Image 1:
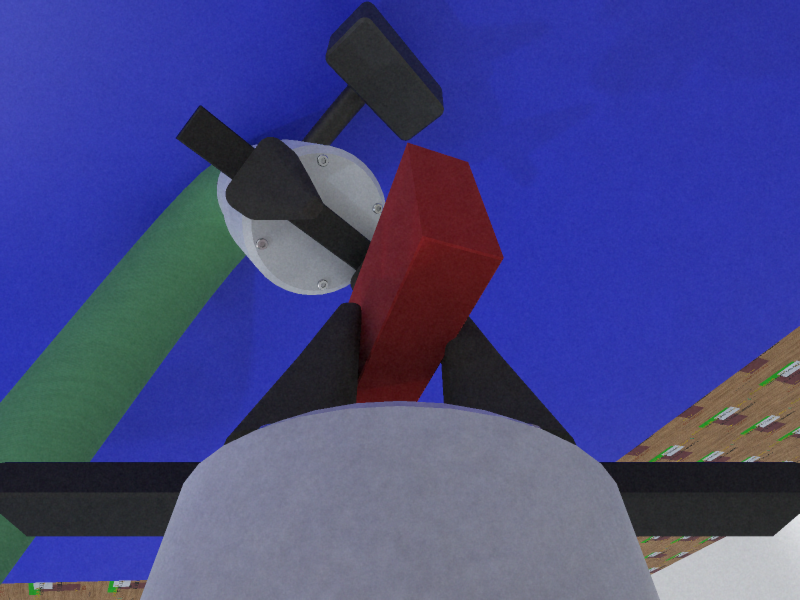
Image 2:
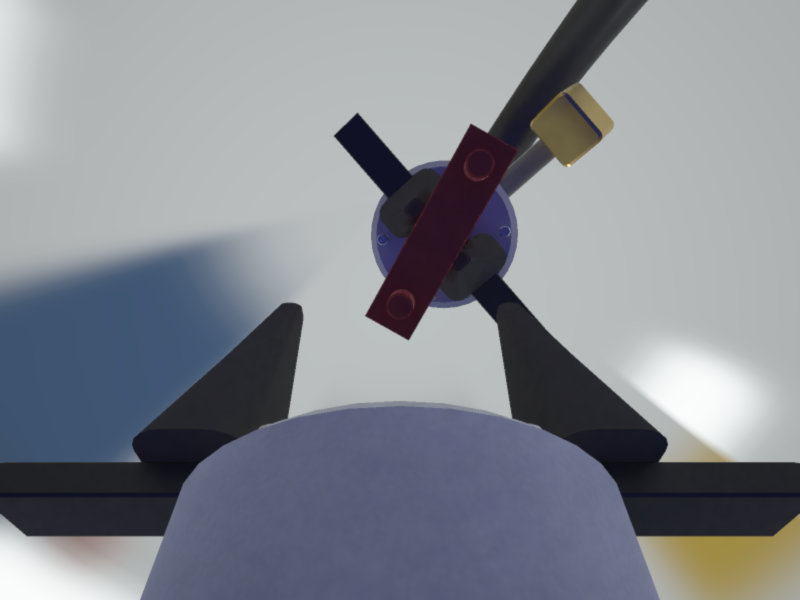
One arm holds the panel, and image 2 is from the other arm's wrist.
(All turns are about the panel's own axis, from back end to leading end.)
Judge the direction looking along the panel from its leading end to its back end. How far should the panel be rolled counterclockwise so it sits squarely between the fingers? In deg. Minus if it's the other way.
-19
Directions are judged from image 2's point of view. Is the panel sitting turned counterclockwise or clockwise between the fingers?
Counterclockwise
